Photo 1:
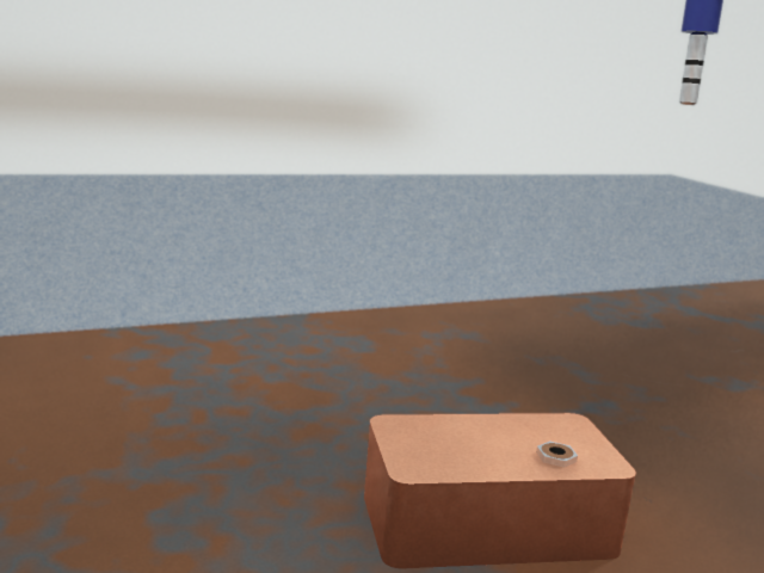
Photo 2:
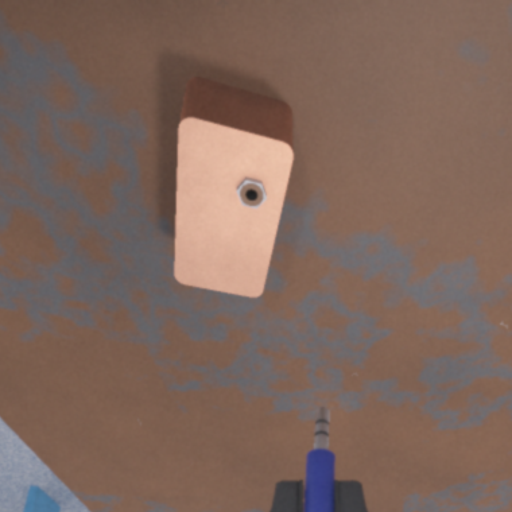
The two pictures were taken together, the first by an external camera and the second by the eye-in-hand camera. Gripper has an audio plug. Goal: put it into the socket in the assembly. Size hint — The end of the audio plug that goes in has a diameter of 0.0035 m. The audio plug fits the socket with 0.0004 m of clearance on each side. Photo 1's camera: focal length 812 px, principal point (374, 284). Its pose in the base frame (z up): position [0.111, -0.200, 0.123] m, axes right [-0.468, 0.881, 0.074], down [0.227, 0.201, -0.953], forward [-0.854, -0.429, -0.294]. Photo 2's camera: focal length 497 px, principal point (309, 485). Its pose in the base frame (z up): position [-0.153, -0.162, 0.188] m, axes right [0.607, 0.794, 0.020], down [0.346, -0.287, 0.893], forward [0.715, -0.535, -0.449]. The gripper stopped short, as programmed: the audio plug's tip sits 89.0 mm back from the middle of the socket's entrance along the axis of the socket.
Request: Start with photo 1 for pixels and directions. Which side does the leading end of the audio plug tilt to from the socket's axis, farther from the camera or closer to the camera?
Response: closer
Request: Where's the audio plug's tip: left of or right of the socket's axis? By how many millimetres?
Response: right, 15.2 mm
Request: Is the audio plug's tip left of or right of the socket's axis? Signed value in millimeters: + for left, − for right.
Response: -15.2
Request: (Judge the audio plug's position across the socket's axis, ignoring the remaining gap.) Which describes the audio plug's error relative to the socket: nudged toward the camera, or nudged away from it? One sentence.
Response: It's nudged toward the camera.
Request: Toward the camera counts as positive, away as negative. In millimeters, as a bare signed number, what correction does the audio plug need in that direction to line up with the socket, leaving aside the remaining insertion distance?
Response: -14.7
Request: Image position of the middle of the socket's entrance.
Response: (557, 450)
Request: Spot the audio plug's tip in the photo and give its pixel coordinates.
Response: (687, 105)
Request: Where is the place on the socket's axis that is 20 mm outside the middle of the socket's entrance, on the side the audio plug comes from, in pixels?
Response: (568, 378)
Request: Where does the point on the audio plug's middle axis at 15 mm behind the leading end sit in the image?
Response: (700, 27)
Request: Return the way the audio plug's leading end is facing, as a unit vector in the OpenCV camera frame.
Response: [-0.08, 0.97, 0.23]
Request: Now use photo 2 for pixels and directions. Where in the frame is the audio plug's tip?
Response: (322, 409)
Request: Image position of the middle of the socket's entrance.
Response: (251, 194)
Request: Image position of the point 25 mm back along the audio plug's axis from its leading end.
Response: (319, 496)
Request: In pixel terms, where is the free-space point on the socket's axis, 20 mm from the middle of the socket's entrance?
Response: (249, 234)
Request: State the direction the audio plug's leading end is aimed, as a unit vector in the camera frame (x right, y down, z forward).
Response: [0.04, -0.88, 0.48]
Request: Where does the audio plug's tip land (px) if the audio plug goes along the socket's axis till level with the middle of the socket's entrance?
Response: (314, 191)
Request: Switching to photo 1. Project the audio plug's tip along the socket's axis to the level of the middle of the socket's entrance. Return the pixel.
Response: (616, 492)
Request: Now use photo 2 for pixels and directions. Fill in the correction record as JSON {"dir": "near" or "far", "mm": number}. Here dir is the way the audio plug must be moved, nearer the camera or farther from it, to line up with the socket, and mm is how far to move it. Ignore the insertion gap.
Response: {"dir": "far", "mm": 2.2}
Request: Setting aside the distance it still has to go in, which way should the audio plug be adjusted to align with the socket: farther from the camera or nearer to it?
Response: Farther
